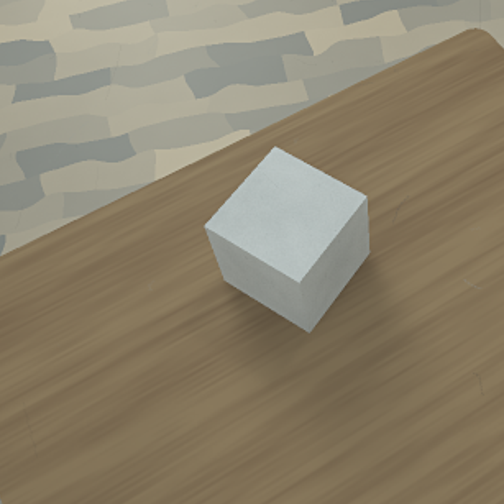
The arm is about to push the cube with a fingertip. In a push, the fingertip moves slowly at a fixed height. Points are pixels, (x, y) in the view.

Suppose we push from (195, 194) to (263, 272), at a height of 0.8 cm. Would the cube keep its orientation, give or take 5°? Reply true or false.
false
